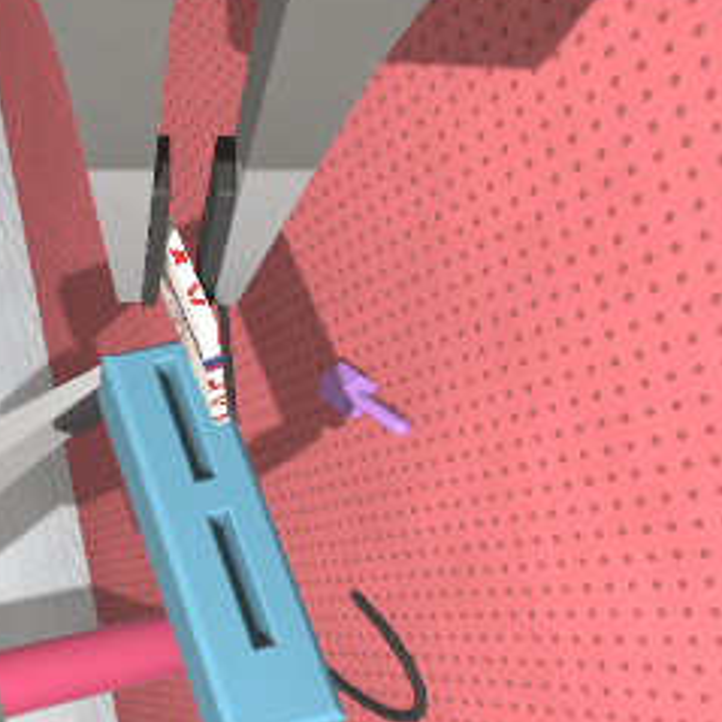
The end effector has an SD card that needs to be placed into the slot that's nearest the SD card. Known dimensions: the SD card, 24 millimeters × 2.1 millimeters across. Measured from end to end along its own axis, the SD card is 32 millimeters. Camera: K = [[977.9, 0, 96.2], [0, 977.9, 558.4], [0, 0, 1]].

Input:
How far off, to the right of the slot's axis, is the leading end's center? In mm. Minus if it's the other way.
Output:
-1.1
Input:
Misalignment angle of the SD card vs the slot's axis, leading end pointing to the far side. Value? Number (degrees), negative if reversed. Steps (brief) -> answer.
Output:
Leading end at (194, 357)
30 mm back along its center line: (174, 252)
If it were straight, that would be at (230, 228)
The difference has a component of 31.7 px to the near side
At about 6.27 px/mm, that's 31.7 / 6.27 = 5.1 mm
Its rear end leans asin(5.1 / 30) = 10° that way, so its leading end points to the far side
So: 10
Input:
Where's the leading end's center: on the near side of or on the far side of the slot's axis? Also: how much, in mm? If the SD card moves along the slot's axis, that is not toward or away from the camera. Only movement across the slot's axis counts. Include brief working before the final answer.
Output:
Leading end at (194, 357), slot at (185, 417)
Gap along the axis ≈ 29.8 mm
Pushed straight in, it lands at (170, 447)
Its miss has a component of 32.7 px to the near side
Scale that way ≈ 4.69 px/mm
Offset = 32.7 / 4.69 = 7.0 mm
So: 7.0 mm to the near side
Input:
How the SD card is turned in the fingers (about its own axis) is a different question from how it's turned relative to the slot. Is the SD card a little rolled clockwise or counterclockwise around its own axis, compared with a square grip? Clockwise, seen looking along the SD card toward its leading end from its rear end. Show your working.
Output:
Across its leading end, its midline runs from (188, 360) to (201, 355)
Square in the fingers, that would run from (188, 358) to (201, 357)
So it's rolled about 20° counterclockwise
So: counterclockwise
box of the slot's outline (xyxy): [154, 358, 216, 479]
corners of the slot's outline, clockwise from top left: (154, 362), (174, 358), (216, 475), (196, 479)
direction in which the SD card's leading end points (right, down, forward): [0.18, 0.26, 0.95]
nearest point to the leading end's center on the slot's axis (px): (211, 324)
